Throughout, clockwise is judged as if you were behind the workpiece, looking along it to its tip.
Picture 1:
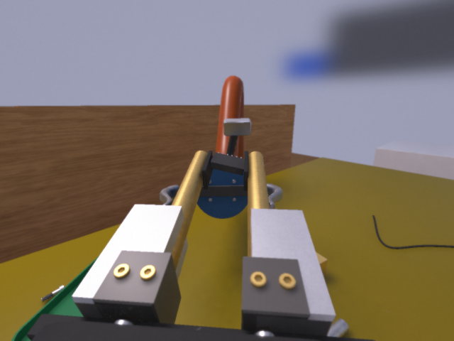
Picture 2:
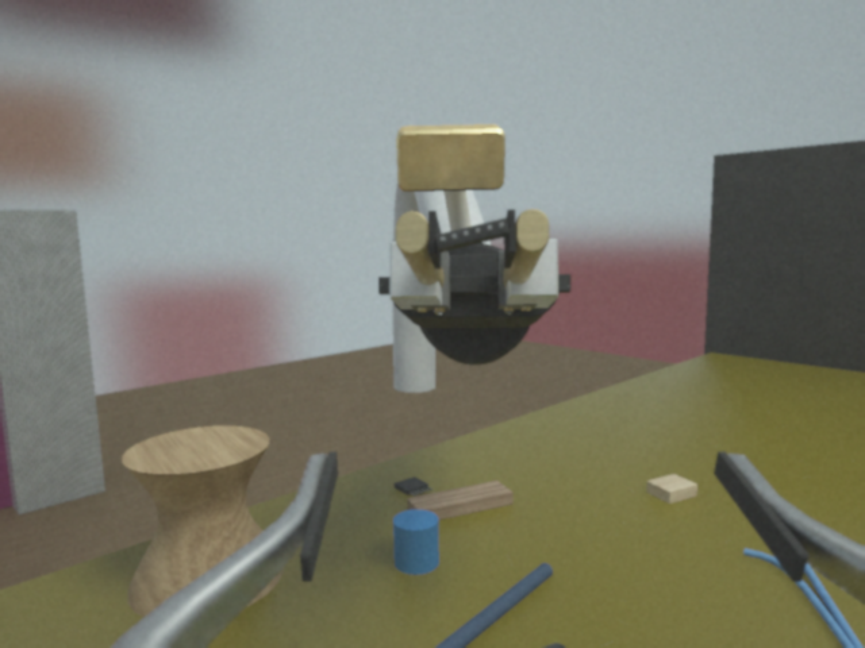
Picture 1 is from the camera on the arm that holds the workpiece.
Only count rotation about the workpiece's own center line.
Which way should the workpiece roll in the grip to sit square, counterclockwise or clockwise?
Counterclockwise
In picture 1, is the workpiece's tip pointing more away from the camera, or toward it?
Away
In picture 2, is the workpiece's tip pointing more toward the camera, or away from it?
Toward
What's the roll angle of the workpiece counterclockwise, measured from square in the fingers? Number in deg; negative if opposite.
-12.6
